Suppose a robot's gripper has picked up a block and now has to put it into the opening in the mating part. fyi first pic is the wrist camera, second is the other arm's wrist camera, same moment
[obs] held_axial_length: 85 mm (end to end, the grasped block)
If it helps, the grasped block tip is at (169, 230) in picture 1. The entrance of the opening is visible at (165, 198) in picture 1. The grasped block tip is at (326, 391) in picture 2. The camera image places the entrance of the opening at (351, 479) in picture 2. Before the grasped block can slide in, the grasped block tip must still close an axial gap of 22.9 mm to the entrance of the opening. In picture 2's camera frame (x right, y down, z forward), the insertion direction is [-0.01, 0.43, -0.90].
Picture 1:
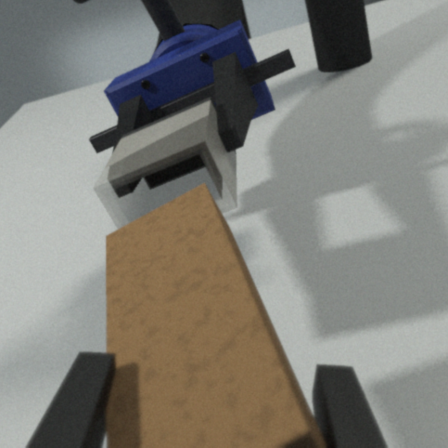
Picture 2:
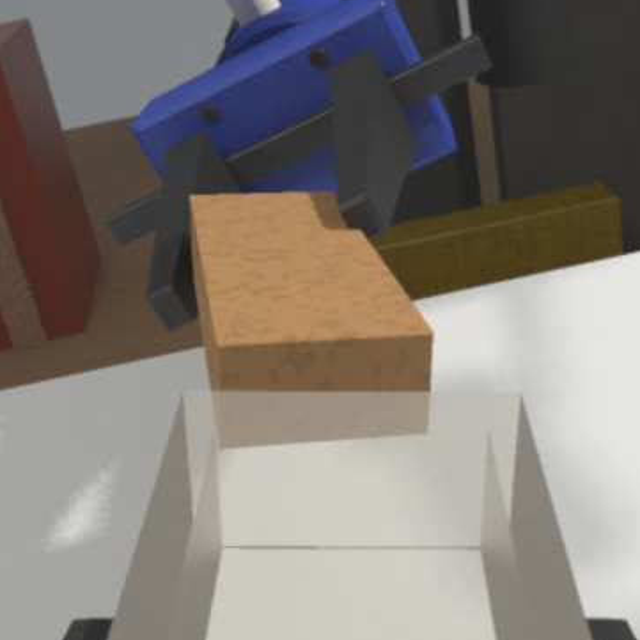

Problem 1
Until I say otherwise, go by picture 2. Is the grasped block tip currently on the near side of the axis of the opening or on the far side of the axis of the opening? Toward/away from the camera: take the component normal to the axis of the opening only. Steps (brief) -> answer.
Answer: Picture 2: tip at (326, 391), opening at (351, 479)
Picture 1: tip at (169, 230), opening at (165, 198)
Let g be the gap along the axis, d the offset away from picture 2's camera, and s the offset to the right in picture 2
s ≈ -3.7 mm
In picture 2 it looks 12.7 mm out along the axis: 0.59 g - 0.81 d - 0.02 s = 12.7
In picture 1 it looks 8.9 mm out along the axis: 0.45 g + 0.67 d + 0.59 s = 8.9
Solving: g = 22.9 mm, d = 1.1 mm
=> far side
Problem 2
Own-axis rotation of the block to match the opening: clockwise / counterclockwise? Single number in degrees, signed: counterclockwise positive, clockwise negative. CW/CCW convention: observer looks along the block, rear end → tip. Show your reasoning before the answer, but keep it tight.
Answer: Across its tip, its midline runs from (218, 398) to (431, 384)
Matched to the opening, that would run from (218, 401) to (431, 381)
So it's rolled about 2° counterclockwise
=> -2
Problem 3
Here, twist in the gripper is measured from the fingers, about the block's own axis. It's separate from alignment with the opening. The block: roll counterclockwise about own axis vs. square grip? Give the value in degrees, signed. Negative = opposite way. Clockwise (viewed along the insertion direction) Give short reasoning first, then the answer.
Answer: Across its tip, its midline runs from (218, 398) to (431, 384)
Square in the fingers, that would run from (232, 444) to (421, 338)
So it's rolled about 29° counterclockwise
=> 29
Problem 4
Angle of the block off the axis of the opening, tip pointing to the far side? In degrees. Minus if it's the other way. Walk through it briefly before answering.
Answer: Tip at (326, 391)
50 mm back along its center line: (282, 279)
If it were straight, that would be at (333, 256)
The difference has a component of 22.2 px to the far side
At about 4.75 px/mm, that's 22.2 / 4.75 = 4.7 mm
Its rear end leans asin(4.7 / 50) = 5° that way, so its tip points to the near side
=> -5
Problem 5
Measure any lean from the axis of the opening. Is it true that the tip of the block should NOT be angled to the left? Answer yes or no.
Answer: no
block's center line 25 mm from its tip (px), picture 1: (180, 280)
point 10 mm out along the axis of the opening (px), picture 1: (161, 212)
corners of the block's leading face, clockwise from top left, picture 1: (105, 235), (204, 182), (229, 226), (135, 277)
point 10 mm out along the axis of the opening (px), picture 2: (351, 435)
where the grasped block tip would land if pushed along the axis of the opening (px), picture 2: (322, 485)
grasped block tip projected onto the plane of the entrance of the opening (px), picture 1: (176, 196)
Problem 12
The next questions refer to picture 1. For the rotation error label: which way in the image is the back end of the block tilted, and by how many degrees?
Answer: Right, 12°
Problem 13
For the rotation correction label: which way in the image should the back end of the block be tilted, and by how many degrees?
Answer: Left, 12°
